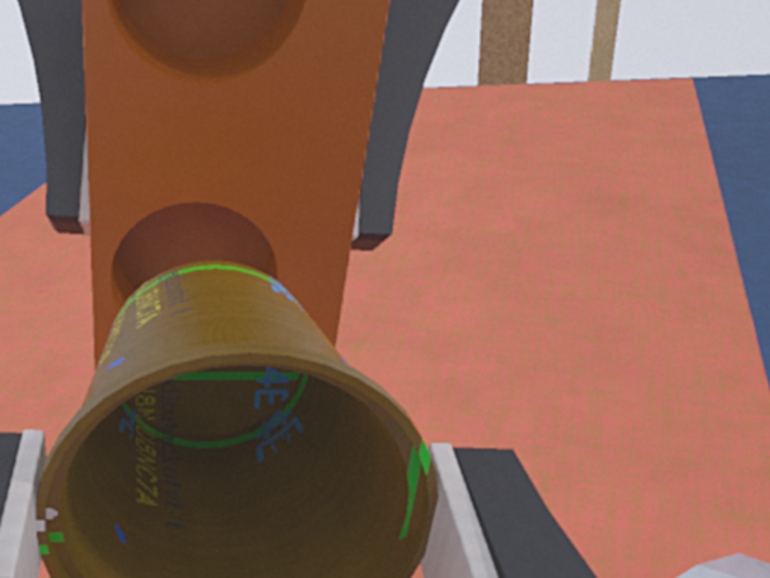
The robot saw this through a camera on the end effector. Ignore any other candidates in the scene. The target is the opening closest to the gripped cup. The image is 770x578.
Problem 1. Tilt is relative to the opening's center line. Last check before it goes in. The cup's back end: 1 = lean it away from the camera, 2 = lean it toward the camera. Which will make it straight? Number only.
1

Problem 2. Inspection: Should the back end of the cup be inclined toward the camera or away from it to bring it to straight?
The back end should be inclined 4° away from the camera.

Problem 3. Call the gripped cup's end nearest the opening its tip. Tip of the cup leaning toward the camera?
No

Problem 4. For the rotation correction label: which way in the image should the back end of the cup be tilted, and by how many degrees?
Left, 3°

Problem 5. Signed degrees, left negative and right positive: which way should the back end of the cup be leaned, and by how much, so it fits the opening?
-3°

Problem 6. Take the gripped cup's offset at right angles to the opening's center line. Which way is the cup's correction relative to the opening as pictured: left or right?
Left

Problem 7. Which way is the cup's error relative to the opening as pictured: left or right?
Right

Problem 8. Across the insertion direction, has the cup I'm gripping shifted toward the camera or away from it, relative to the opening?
It has shifted toward the camera.

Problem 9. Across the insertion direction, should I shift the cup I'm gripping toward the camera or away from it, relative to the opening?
I should shift it away from the camera.

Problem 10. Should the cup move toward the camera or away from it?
away
